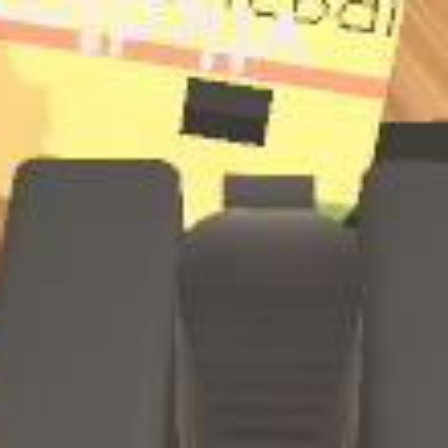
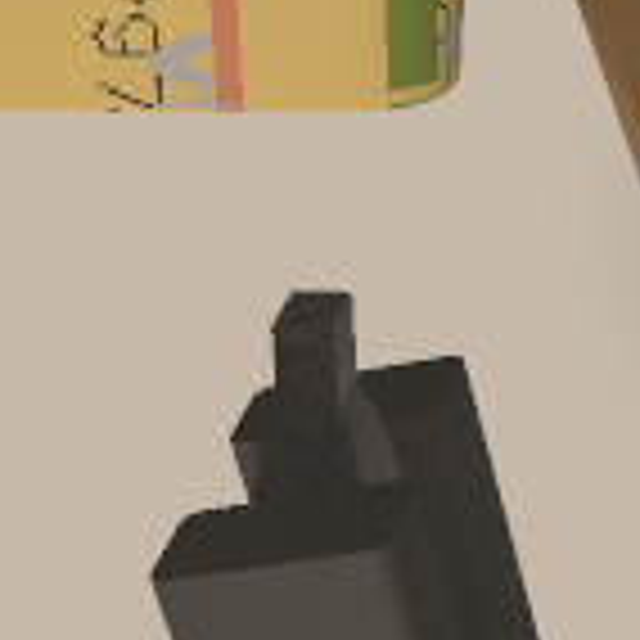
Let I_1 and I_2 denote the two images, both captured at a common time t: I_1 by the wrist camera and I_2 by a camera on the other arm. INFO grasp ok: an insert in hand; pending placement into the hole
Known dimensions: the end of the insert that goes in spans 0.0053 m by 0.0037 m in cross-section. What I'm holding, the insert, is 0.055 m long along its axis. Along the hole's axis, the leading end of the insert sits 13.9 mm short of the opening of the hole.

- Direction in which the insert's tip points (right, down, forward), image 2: [-0.02, -0.88, -0.48]
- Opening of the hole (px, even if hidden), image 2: (304, 59)

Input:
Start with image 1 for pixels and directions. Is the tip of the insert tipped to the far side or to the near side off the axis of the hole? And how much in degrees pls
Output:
1 degree to the near side
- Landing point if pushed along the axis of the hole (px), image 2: (302, 74)
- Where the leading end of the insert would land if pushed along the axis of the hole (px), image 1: (269, 120)
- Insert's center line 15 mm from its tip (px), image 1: (268, 319)
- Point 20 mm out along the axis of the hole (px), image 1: (217, 234)

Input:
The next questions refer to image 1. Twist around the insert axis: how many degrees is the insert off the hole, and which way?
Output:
9°, counterclockwise

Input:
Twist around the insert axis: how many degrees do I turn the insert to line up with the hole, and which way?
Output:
9°, clockwise

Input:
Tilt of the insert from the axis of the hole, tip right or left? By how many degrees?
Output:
0 degrees
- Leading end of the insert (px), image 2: (312, 307)

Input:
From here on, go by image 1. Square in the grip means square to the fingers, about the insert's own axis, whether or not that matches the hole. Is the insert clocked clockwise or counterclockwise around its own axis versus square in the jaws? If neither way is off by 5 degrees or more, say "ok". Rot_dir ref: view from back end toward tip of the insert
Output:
ok
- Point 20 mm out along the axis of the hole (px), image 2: (317, 381)
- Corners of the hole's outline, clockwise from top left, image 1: (188, 76), (273, 89), (263, 147), (179, 134)
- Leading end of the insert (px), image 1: (268, 201)
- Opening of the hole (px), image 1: (226, 112)

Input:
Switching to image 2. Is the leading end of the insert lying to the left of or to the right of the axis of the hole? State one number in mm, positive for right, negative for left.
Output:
-0.1
